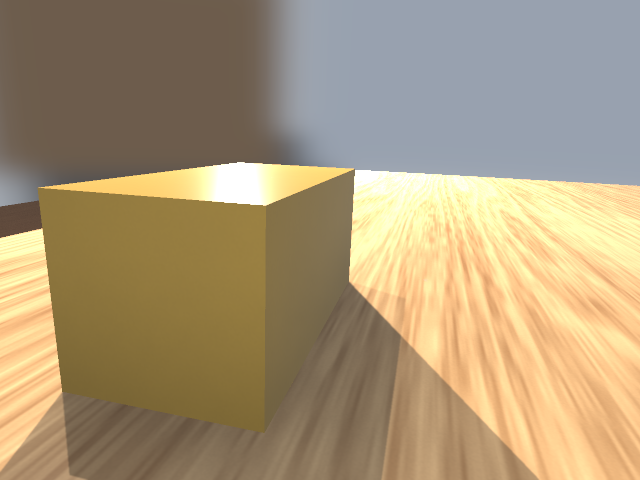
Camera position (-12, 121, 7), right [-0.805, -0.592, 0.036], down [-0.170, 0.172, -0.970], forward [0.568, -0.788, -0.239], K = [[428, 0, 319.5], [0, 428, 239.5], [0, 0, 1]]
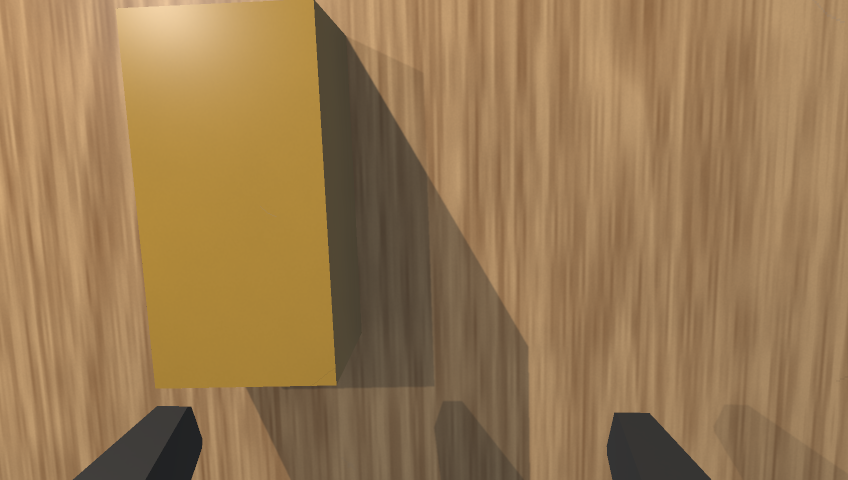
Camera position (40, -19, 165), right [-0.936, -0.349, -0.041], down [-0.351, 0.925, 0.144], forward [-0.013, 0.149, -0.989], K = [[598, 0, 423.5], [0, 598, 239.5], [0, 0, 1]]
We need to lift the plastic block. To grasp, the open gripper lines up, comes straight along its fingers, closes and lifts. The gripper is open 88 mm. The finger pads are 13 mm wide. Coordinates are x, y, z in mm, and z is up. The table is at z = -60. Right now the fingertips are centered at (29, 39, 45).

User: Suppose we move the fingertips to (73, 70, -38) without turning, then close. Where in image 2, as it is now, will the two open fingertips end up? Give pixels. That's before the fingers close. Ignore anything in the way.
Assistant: (151, 353) and (396, 356)

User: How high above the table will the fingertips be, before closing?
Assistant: 22 mm

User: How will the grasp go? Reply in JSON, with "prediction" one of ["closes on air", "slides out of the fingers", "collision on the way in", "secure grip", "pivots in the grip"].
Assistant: {"prediction": "secure grip"}
